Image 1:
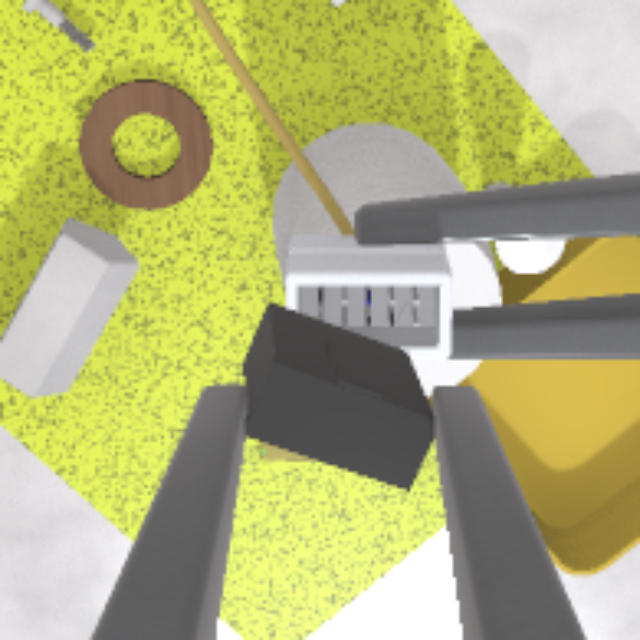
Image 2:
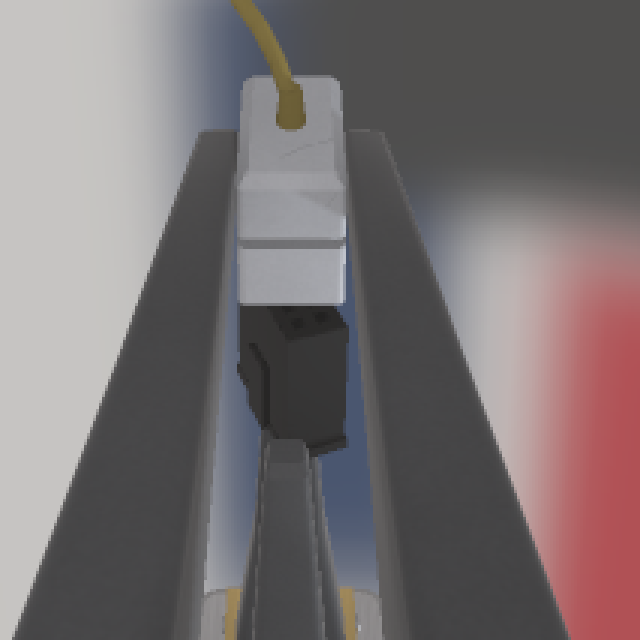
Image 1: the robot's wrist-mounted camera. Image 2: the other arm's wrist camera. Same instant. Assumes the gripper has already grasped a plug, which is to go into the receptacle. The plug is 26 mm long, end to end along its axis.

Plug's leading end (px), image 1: (325, 356)
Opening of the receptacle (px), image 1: (368, 317)
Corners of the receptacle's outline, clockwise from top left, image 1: (297, 285), (440, 285), (438, 348), (297, 348)
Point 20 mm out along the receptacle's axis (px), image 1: (371, 363)
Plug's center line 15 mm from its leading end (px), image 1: (334, 395)
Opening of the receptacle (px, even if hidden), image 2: (291, 242)
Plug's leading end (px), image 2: (291, 291)
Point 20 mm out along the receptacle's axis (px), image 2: (291, 332)
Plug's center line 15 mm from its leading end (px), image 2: (290, 359)
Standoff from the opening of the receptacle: 17.4 mm
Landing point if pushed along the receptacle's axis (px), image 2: (291, 214)
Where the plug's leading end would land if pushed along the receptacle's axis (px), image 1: (327, 316)
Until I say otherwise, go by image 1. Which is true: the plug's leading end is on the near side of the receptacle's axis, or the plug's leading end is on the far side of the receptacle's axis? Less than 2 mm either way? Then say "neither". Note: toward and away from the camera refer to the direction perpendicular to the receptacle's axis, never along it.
neither
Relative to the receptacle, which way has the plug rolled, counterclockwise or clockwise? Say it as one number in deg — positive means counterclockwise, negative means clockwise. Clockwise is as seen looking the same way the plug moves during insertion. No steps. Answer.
-23
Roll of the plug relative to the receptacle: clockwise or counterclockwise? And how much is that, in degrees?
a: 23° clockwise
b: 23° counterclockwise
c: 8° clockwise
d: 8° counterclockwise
a
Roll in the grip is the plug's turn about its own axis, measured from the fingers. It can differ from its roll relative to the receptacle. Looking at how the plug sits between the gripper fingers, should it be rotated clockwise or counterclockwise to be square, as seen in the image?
Counterclockwise
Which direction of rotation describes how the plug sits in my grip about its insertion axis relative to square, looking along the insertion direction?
Clockwise
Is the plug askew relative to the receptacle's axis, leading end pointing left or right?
Left
